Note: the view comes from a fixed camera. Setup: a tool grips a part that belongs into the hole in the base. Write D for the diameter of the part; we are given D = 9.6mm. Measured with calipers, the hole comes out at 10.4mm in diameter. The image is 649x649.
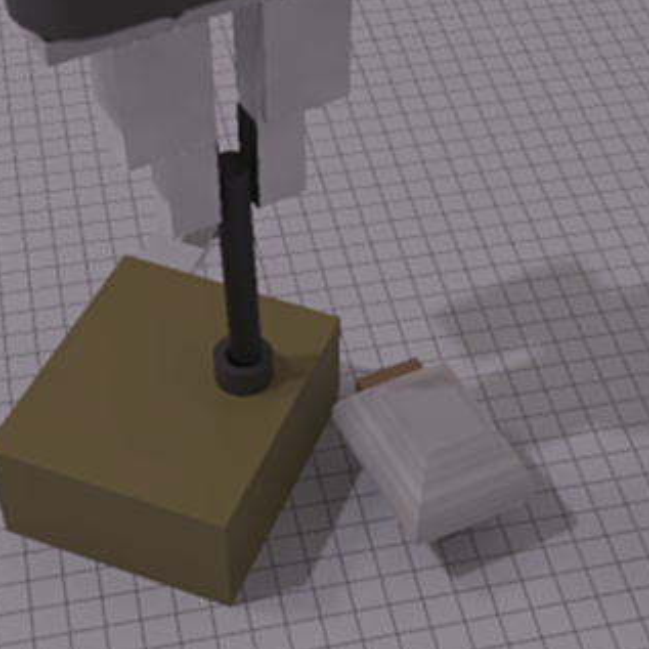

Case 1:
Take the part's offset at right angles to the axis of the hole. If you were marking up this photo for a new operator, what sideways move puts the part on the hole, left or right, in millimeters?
Left, 1.1 mm

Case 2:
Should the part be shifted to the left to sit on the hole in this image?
Yes

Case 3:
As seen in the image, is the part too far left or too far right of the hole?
Too far right

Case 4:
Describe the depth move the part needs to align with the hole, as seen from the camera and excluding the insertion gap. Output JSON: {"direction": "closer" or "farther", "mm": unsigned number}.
{"direction": "farther", "mm": 1.3}

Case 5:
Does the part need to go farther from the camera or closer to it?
Farther from the camera, by 1.3 mm.

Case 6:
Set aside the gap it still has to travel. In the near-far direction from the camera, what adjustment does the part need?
Move it farther from the camera.

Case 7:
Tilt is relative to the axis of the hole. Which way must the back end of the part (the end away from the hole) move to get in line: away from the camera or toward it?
Away from the camera

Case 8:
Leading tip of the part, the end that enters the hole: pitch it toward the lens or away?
Toward the lens
